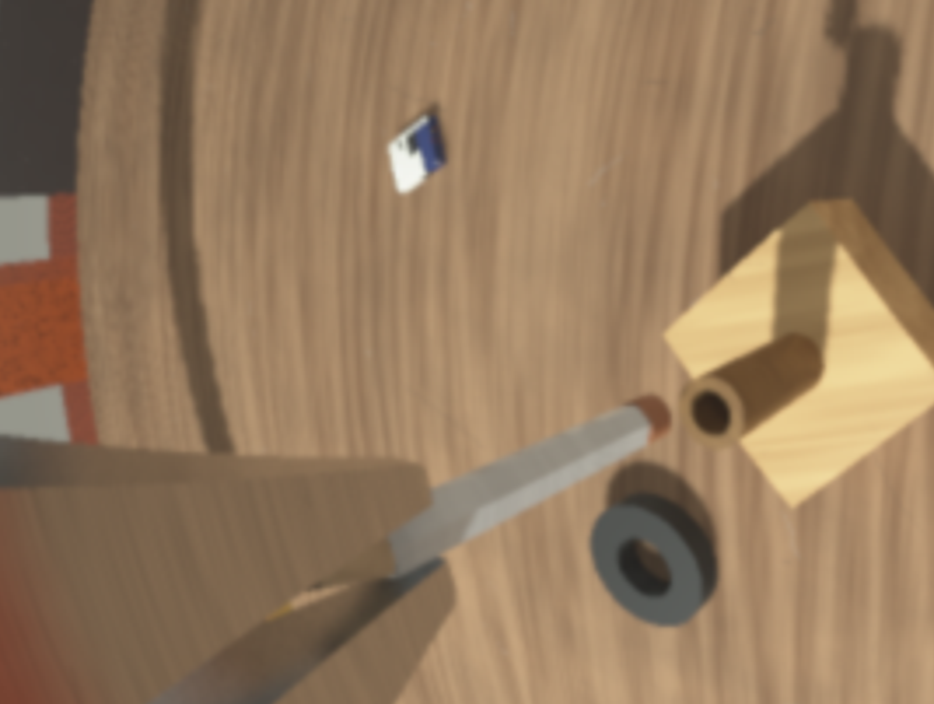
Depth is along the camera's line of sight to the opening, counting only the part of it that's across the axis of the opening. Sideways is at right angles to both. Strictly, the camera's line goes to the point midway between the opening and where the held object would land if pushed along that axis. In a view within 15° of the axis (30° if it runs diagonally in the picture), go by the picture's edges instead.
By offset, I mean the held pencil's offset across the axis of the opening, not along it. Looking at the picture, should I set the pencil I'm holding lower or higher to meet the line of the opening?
lower
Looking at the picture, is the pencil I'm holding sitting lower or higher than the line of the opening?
higher
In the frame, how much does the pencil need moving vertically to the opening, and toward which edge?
4.9 mm, toward the bottom edge
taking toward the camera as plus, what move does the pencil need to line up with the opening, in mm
+9.1 mm
